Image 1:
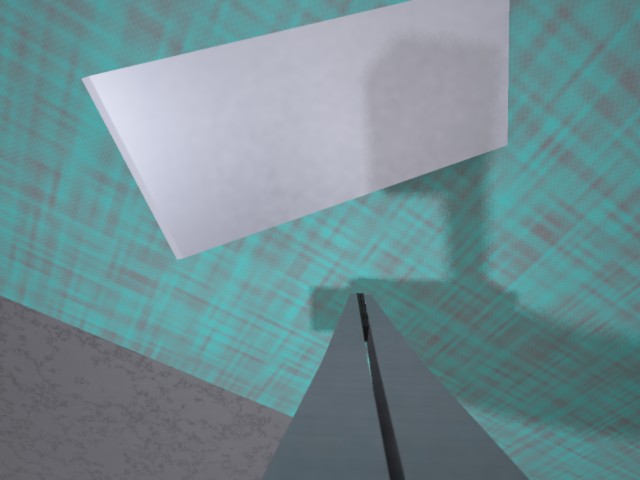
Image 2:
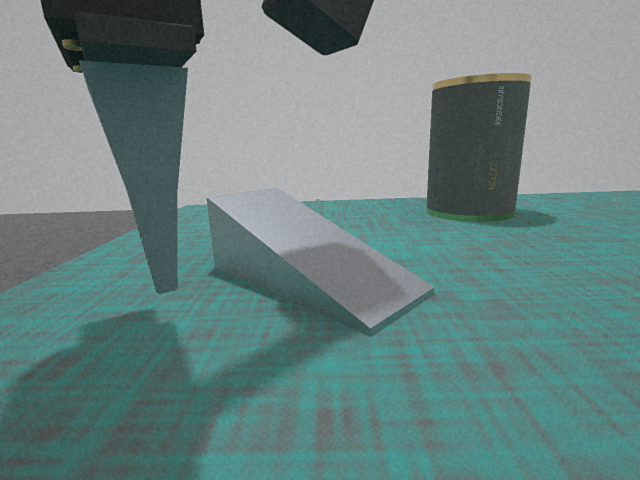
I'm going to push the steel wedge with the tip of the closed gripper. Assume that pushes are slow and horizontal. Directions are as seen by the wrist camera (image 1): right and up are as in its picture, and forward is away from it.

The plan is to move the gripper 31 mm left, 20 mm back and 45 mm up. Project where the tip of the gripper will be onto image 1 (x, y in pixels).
(277, 178)

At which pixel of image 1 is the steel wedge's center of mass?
(293, 131)

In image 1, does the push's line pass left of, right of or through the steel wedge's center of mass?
Left of it

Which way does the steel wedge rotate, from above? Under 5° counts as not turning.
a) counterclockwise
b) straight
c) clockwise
c
